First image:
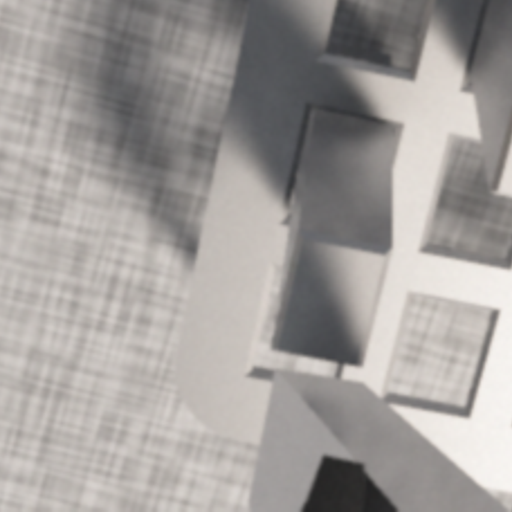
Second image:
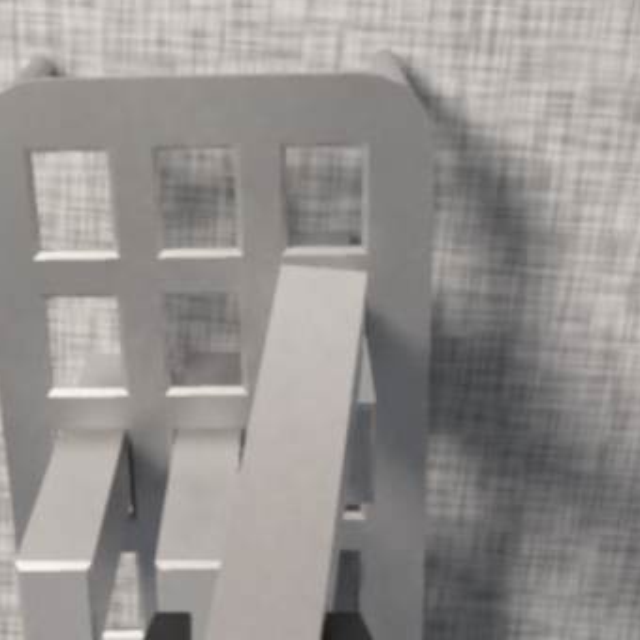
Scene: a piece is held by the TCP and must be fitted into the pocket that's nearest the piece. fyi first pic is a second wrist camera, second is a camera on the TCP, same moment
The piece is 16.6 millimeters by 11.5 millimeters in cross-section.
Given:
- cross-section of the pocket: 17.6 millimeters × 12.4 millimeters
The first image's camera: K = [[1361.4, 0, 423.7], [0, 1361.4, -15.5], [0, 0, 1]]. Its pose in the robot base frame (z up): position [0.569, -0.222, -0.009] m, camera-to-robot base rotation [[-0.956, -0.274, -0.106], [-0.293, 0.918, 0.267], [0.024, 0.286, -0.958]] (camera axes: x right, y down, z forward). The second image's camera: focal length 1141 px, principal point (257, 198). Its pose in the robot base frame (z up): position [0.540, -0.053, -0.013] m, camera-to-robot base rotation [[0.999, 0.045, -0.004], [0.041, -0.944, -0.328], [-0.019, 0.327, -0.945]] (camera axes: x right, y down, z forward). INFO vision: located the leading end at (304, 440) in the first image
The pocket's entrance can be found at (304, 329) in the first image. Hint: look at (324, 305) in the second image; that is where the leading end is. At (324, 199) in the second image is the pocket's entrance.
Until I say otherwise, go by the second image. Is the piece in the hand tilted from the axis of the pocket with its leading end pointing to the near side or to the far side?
Near side
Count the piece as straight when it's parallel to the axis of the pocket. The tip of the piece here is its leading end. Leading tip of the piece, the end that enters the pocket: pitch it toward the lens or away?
Away
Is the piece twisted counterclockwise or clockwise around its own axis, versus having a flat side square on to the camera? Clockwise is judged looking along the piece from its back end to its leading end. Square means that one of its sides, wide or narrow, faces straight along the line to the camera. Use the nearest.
Counterclockwise
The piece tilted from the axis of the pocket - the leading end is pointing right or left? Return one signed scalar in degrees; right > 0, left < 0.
11
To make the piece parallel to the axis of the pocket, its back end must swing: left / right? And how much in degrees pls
Right, 11 degrees
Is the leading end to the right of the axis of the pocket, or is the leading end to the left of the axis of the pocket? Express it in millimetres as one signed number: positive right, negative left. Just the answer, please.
-2
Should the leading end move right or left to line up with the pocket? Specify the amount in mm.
Right, 2 mm
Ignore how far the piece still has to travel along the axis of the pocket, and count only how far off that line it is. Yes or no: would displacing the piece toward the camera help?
Yes
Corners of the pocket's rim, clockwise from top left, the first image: (275, 270), (357, 286), (332, 387), (252, 371)
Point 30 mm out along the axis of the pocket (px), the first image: (290, 452)
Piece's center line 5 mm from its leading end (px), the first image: (312, 450)
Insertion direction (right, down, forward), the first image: [-0.02, -0.29, 0.96]
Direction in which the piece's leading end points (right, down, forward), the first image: [-0.27, 0.09, 0.96]
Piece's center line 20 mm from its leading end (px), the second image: (305, 423)
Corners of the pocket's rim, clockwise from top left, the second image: (286, 149), (362, 147), (362, 248), (287, 249)
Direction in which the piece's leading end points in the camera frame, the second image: [0.16, -0.68, 0.72]
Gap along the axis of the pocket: 33 mm
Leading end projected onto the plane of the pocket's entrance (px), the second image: (317, 223)
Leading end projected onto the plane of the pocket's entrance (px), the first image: (317, 307)
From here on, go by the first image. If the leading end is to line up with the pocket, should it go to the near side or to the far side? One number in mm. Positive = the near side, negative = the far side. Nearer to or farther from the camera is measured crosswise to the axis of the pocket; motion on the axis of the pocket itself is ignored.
-4
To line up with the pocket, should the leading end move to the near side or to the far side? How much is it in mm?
Far side, 4 mm
